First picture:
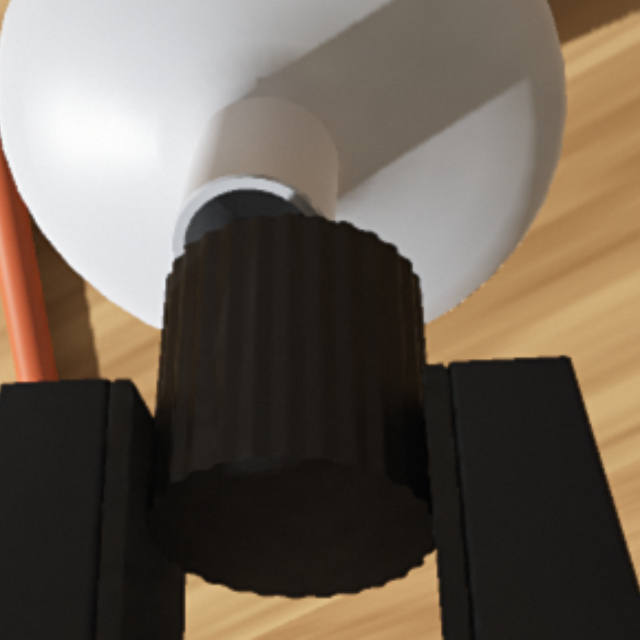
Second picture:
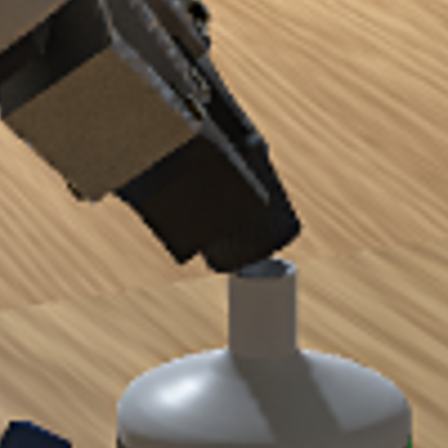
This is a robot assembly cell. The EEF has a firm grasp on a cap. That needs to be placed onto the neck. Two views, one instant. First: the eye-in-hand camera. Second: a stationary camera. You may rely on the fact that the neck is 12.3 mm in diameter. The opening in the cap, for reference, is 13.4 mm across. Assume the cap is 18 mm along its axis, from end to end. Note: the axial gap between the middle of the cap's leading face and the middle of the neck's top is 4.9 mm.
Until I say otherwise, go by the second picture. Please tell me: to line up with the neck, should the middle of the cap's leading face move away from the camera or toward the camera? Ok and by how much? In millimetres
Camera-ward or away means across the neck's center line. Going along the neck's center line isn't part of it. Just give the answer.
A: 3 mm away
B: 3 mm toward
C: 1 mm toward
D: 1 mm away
A
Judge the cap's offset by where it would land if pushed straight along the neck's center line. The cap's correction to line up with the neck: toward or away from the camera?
Away
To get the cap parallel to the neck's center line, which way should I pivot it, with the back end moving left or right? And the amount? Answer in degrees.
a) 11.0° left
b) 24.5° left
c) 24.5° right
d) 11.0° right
c
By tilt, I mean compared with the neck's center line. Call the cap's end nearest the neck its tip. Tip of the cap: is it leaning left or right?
Right.
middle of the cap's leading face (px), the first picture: (292, 294)
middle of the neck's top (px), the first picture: (250, 250)
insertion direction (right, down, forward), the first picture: [0.13, -0.31, 0.94]
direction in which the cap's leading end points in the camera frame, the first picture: [0.06, -0.67, 0.74]
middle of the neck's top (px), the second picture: (261, 267)
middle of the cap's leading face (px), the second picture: (255, 247)
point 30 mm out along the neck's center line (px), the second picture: (260, 105)
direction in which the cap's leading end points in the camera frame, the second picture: [0.45, 0.87, 0.18]
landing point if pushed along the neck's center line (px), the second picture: (255, 273)
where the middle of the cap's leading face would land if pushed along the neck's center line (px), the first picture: (296, 260)
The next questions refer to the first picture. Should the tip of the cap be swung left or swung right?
It should be swung right.
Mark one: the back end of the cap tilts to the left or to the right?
right
